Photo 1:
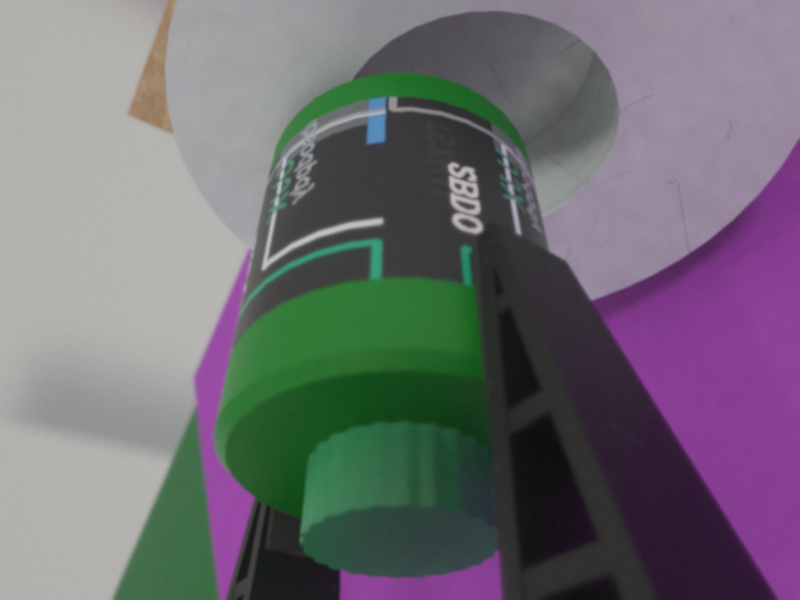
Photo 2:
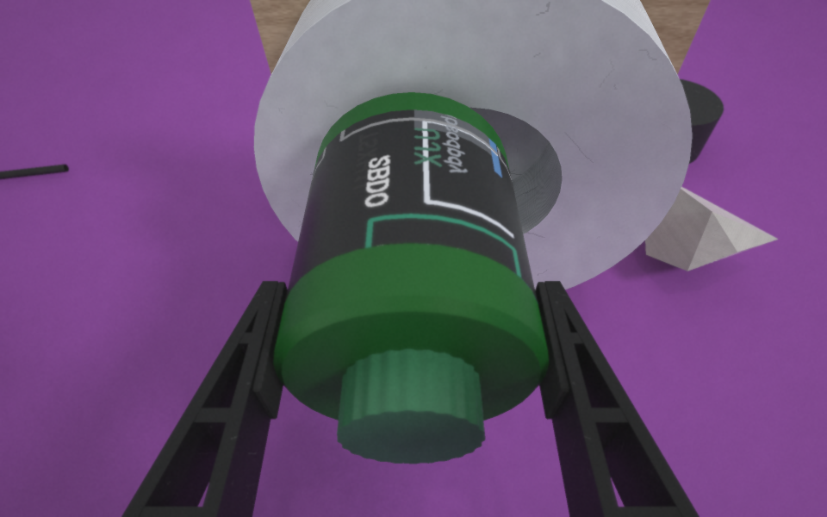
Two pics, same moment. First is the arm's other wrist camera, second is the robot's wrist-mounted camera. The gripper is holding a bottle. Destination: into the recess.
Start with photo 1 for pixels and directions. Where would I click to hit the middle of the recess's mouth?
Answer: [475, 142]

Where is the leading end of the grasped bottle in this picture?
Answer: [400, 185]

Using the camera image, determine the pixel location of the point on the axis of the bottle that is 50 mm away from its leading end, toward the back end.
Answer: [400, 367]

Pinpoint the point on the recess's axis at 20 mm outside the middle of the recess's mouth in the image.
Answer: [480, 209]

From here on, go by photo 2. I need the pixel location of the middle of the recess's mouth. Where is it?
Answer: [465, 188]

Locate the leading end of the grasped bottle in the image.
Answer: [411, 175]

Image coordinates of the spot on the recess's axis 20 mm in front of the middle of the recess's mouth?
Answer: [464, 234]

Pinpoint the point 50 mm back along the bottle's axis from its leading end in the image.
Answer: [411, 308]

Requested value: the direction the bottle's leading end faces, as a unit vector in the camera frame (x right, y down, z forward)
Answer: [0.00, -0.76, 0.65]

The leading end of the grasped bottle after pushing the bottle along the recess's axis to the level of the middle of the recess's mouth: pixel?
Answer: [412, 167]

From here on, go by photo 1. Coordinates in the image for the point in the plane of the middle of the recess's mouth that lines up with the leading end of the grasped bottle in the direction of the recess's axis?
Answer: [400, 174]

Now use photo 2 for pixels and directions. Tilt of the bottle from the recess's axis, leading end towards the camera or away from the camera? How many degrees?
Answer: away, 2°

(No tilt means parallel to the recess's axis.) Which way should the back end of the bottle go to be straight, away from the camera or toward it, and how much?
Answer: Away from the camera, 2 degrees.

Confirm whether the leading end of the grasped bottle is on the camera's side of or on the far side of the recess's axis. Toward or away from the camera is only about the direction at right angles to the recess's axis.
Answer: camera's side

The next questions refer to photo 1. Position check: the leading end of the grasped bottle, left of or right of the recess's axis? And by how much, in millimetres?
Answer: left, 16.9 mm

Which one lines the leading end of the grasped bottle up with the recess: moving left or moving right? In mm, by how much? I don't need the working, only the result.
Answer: right, 16.9 mm
